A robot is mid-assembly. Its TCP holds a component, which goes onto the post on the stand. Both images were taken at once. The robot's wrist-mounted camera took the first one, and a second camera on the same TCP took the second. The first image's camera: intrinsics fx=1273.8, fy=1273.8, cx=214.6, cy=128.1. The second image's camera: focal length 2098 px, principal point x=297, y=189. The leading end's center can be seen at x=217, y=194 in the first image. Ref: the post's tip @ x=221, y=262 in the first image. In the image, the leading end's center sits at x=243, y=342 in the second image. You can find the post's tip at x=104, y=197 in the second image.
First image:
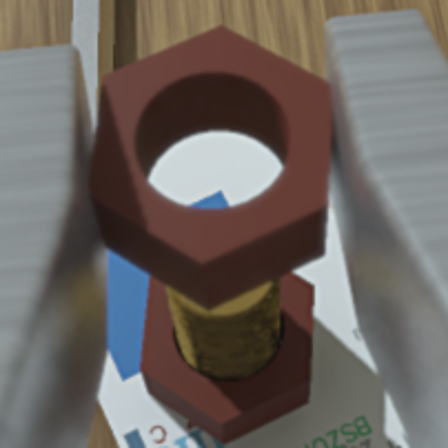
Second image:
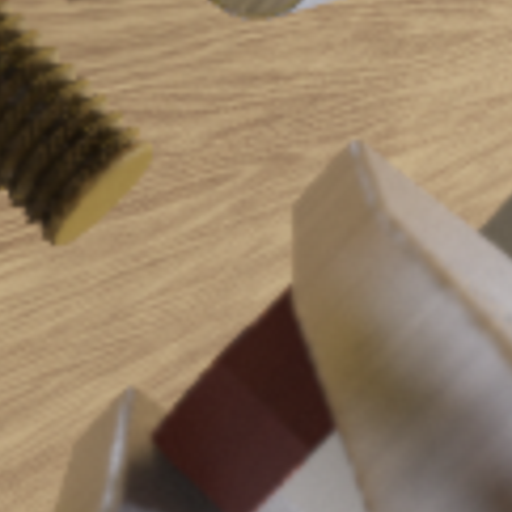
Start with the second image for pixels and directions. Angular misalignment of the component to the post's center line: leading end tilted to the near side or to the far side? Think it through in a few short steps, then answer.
If it were straight, the component would be seen about 84° from end-on
It's seen about 86° from end-on
Its rear end leans 86 - 84 = 2° to the far side, so its leading end points to the near side
Final answer: Near side
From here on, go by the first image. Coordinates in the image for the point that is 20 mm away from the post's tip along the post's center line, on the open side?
x=212, y=178
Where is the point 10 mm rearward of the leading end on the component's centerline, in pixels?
x=212, y=139
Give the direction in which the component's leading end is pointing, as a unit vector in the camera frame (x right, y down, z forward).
[0.05, 0.49, 0.87]
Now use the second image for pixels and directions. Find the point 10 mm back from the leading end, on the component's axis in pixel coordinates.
x=332, y=430
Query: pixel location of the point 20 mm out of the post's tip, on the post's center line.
x=277, y=372
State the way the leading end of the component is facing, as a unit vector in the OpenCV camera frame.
[-0.71, -0.69, 0.10]
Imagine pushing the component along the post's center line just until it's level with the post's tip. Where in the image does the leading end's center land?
x=102, y=200
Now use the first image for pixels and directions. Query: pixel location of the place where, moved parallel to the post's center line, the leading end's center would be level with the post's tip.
x=224, y=261
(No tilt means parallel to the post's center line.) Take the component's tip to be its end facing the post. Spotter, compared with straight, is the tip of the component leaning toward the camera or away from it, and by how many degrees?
Toward the camera, 3°
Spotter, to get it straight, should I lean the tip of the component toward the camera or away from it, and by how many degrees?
Away from the camera, 3°
